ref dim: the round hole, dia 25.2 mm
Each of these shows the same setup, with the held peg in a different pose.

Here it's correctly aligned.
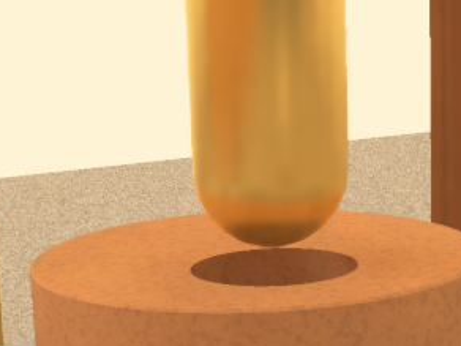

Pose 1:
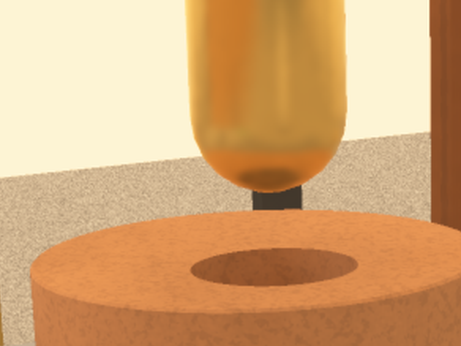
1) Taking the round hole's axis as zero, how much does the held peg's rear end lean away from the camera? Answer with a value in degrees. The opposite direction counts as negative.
0

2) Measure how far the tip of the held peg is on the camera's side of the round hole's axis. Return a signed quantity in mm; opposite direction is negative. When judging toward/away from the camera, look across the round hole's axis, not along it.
-1

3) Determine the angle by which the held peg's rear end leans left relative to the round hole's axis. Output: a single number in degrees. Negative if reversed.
0

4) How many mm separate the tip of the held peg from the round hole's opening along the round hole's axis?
12 mm

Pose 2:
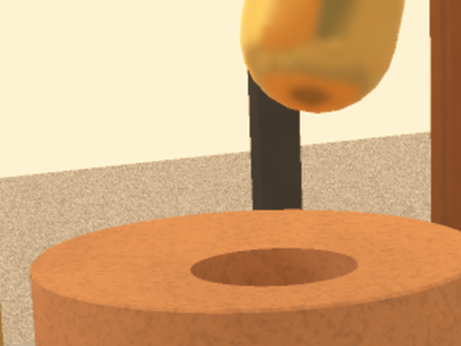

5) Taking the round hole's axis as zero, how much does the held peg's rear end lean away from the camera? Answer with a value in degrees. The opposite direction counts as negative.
6

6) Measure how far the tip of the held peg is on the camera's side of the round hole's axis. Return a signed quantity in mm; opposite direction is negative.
-1

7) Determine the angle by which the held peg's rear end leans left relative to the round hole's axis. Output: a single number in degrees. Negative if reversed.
-13

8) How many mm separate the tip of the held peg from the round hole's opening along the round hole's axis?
23 mm

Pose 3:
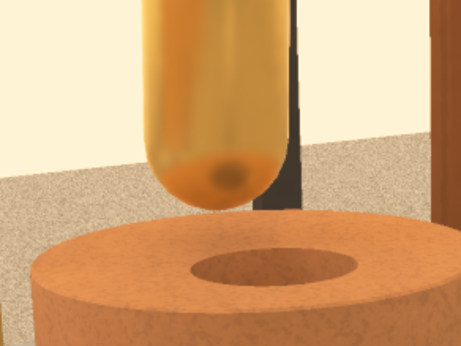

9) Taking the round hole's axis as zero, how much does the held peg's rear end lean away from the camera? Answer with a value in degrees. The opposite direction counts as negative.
-1

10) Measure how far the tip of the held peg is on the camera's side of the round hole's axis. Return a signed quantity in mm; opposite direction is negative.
-22

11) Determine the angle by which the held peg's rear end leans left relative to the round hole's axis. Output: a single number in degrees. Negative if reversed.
-2

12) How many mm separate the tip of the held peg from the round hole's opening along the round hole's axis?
5 mm

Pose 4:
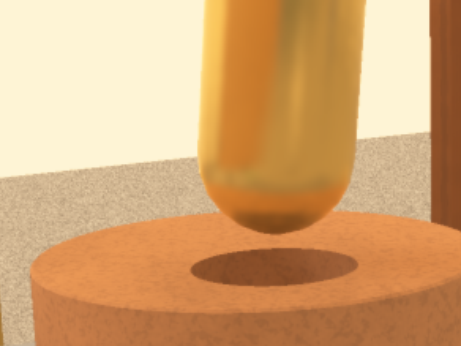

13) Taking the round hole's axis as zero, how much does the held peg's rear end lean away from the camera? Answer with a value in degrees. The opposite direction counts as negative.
1

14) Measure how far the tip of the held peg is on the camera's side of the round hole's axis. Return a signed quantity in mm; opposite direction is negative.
2

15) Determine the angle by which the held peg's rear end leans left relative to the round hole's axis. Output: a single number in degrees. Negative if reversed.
-5

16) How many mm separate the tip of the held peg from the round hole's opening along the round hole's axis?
6 mm

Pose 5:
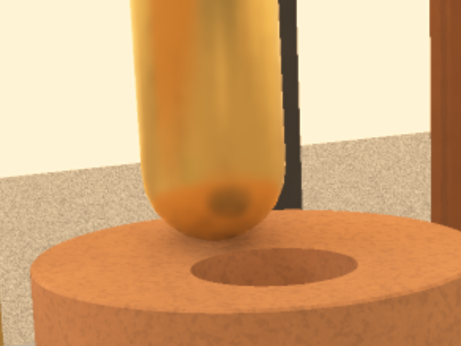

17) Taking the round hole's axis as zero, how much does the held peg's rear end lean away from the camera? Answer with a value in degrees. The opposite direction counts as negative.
0

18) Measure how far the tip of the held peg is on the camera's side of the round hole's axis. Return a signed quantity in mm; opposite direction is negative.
-21

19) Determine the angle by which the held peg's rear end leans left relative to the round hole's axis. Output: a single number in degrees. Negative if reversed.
1

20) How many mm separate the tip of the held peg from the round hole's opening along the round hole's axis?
0 mm

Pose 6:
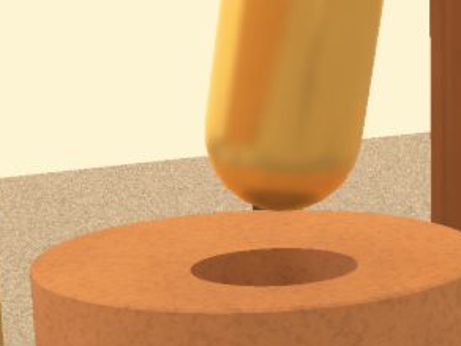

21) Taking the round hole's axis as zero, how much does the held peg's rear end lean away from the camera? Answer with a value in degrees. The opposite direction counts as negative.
-3

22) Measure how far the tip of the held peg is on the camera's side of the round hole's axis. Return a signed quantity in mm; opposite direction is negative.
2

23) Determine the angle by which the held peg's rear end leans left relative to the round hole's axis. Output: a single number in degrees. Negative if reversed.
-10

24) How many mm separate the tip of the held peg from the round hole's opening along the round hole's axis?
9 mm

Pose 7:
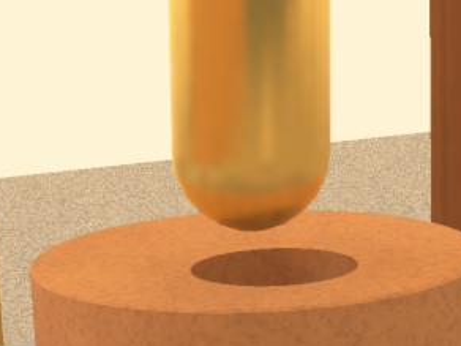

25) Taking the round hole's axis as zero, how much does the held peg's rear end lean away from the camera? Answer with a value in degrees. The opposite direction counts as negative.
2

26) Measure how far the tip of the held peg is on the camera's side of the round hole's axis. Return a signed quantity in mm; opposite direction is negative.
5

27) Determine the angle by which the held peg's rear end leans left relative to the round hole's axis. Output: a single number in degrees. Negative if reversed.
-1

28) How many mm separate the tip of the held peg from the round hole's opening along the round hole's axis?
7 mm
